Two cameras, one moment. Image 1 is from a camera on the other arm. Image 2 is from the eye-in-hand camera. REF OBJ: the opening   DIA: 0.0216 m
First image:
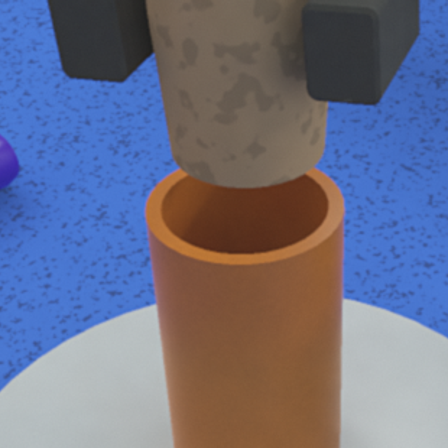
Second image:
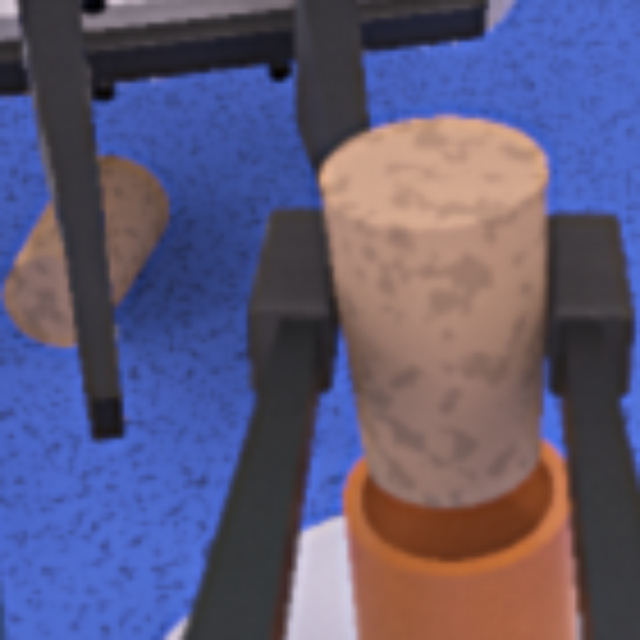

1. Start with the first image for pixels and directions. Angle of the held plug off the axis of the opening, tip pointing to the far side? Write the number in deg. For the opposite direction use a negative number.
0.1
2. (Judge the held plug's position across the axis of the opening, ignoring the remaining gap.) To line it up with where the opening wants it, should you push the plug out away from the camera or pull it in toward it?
Pull in
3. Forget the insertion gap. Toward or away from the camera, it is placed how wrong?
Too far away from the camera
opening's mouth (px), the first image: [245, 205]
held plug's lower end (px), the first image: [248, 145]
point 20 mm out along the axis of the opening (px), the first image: [237, 61]
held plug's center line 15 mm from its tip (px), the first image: [242, 33]
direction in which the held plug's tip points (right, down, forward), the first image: [-0.01, 0.76, 0.66]
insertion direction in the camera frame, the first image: [-0.01, 0.76, 0.65]
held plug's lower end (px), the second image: [452, 445]
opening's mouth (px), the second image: [457, 490]
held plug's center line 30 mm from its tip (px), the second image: [436, 204]
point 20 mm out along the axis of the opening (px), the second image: [447, 341]
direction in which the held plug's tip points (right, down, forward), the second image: [0.04, 0.92, 0.39]
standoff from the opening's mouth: 8 mm
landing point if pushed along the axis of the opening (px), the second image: [456, 501]
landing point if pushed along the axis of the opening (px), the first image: [250, 198]
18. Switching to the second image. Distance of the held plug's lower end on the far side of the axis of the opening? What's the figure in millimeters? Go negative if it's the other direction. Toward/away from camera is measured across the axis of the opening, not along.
-2
